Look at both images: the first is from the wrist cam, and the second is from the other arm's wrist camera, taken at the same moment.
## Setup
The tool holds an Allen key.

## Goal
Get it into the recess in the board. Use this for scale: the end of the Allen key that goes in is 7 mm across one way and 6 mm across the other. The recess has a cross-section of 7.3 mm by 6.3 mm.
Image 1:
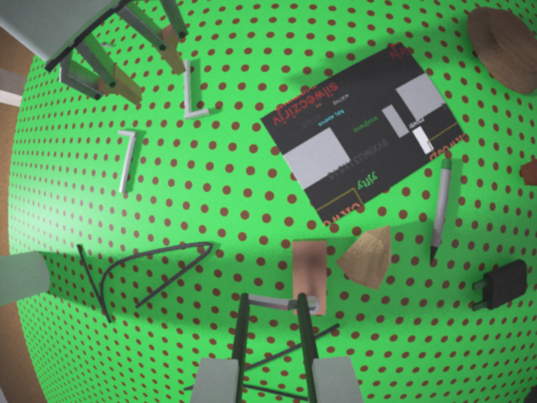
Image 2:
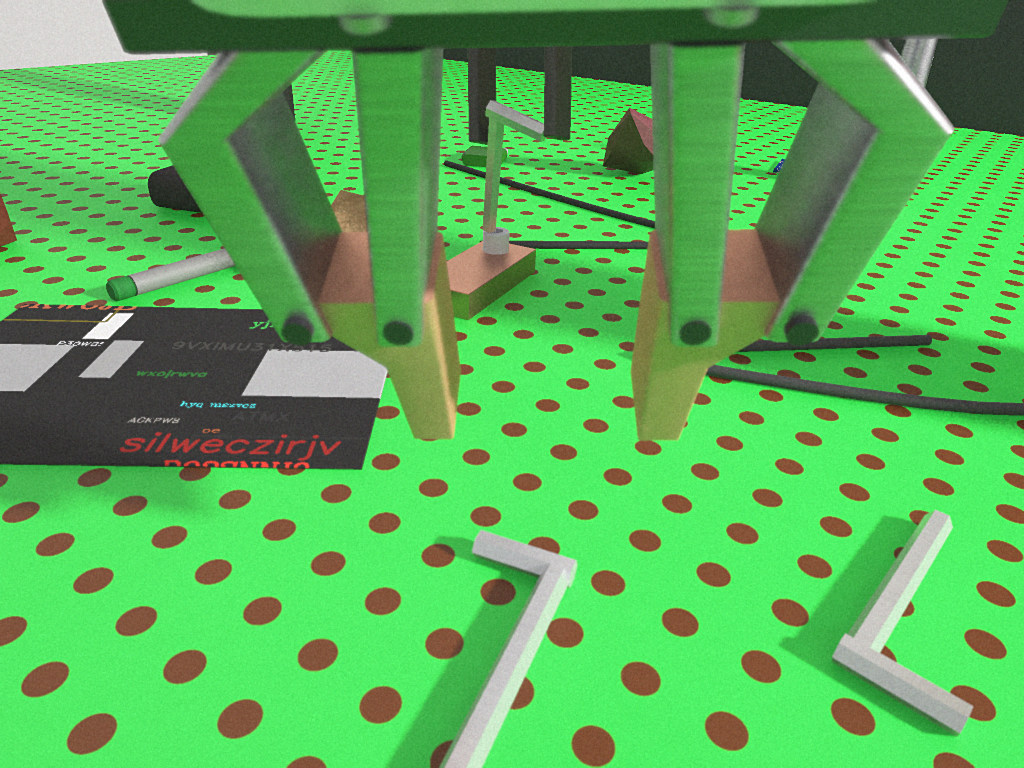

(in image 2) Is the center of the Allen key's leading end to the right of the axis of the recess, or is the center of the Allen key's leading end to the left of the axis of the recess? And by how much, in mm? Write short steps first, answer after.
Tip at (489, 228), recess at (496, 230)
Gap along the axis ≈ 2.3 mm
Pushed straight in, it lands at (489, 233)
Its miss has a component of 7.2 px left
Scale that way ≈ 2.17 px/mm
Offset = 7.2 / 2.17 = 3.3 mm
Answer: left, 3.3 mm

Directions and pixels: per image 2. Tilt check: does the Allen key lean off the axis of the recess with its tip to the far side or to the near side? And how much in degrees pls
far side, 26 deg

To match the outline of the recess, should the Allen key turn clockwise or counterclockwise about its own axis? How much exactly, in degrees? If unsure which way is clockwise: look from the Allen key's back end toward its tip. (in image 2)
Hard to tell from this view: probably between 6 deg clockwise and 23 deg counterclockwise. I'd look again from closer, or from another side.

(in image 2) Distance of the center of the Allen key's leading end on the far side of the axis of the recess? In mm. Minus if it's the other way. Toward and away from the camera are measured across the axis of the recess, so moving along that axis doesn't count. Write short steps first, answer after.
Image 2: tip at (489, 228), recess at (496, 230)
Image 1: tip at (312, 302), recess at (311, 307)
Let g be the gap along the axis, d the offset away from image 2's camera, and s the offset to the right in image 2
s ≈ -3.3 mm
In image 2 it looks 0.9 mm out along the axis: 0.95 g + 0.32 d = 0.9
In image 1 it looks -3.8 mm out along the axis: 0.42 g + 0.77 d + 0.48 s = -3.8
Solving: g = 2.3 mm, d = -4.2 mm
Answer: -4.2

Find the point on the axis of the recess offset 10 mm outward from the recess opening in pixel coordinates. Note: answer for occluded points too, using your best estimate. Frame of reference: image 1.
(311, 312)

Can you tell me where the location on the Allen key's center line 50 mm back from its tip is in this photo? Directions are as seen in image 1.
(290, 304)

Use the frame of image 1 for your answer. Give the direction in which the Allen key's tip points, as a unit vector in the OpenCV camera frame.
[0.42, 0.33, 0.85]

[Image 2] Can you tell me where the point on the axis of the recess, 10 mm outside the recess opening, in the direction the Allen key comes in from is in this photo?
(496, 209)

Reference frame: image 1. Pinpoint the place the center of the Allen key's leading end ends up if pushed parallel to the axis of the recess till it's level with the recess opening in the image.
(312, 301)

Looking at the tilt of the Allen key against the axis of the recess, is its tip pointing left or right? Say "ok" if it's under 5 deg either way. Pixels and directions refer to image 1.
right

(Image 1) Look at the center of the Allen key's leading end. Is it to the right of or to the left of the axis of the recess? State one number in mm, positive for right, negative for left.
+0.7
